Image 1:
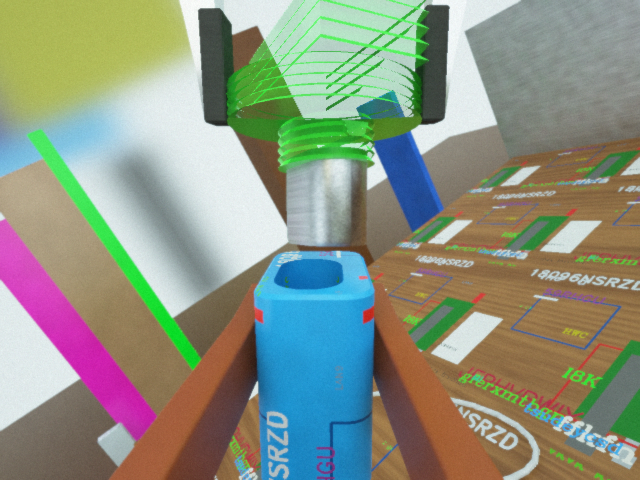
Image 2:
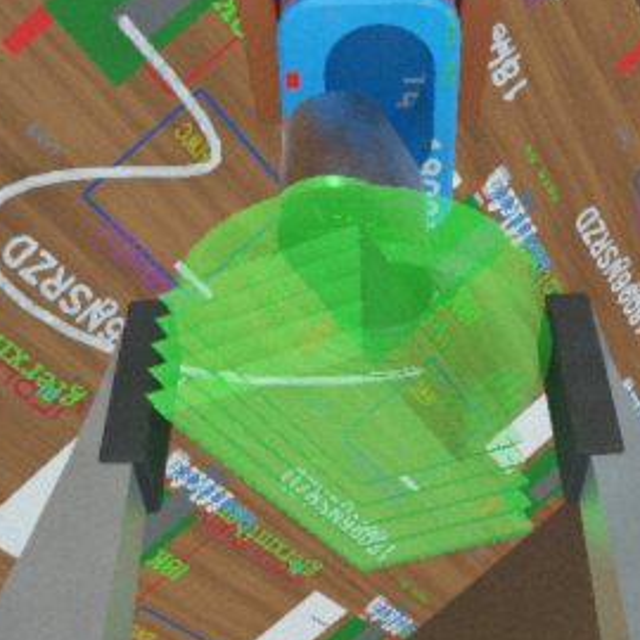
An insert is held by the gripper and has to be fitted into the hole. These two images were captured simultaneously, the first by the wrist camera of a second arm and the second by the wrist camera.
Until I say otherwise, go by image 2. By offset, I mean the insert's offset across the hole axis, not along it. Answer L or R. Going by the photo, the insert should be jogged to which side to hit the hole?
R
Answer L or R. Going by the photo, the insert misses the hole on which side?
L
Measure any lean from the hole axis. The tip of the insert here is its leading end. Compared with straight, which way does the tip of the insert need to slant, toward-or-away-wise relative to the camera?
Away from the camera
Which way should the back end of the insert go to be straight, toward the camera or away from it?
Toward the camera, by 8°.
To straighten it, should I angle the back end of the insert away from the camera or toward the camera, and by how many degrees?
Toward the camera, 8 degrees
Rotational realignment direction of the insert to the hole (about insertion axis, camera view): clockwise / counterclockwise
clockwise
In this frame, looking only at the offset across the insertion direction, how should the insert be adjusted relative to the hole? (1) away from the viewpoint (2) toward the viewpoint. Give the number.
2
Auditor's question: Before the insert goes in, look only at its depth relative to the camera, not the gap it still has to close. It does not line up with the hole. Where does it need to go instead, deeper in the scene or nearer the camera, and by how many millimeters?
Nearer the camera, 4 mm
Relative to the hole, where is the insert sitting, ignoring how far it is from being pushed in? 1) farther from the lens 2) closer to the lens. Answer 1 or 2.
1
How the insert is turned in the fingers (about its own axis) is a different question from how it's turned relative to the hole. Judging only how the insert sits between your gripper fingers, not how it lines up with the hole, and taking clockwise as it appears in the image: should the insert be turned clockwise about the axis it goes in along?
Yes
